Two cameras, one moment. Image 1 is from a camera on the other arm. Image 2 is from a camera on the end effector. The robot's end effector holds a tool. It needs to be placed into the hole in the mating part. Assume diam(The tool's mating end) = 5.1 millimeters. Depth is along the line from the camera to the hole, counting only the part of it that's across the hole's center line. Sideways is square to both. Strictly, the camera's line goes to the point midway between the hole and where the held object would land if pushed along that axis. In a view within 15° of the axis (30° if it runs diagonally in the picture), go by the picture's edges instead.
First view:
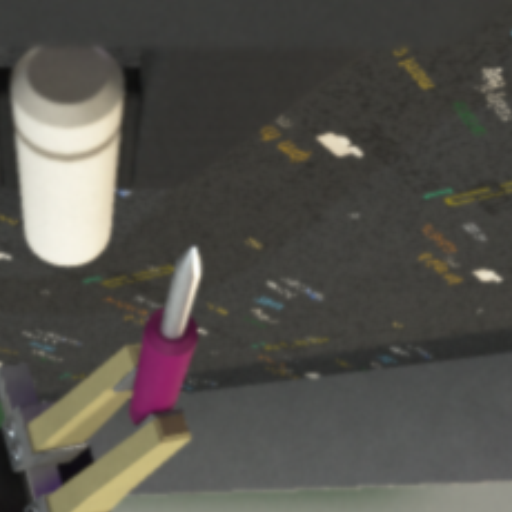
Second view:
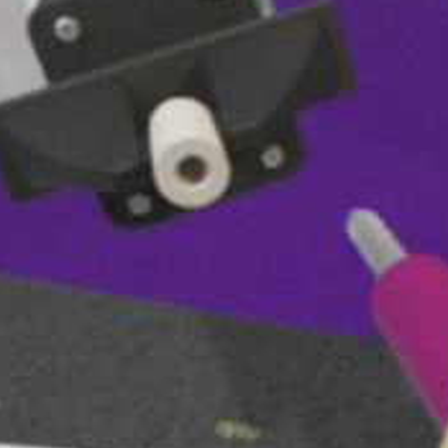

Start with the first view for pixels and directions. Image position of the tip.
[194, 246]
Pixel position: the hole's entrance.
[67, 227]
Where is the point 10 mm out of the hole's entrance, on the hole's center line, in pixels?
[67, 258]
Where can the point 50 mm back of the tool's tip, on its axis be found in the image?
[166, 351]
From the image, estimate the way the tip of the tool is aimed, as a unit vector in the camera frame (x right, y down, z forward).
[0.02, -0.47, -0.88]
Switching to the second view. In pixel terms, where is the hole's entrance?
[192, 172]
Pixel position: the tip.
[353, 212]
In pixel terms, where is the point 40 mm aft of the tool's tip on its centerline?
[419, 303]
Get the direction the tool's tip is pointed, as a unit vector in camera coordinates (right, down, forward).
[-0.30, -0.29, 0.91]
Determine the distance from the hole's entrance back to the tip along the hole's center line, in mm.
22.4 mm
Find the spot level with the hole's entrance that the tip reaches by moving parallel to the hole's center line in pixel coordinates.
[327, 174]
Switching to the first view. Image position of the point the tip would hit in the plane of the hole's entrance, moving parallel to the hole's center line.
[214, 177]
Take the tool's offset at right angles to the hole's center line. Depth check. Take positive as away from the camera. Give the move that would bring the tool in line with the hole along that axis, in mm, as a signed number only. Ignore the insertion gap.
-12.6
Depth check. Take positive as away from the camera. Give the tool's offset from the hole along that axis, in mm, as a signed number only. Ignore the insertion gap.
+12.6
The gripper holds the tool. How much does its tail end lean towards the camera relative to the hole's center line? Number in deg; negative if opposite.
1
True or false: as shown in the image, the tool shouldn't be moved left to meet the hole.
False
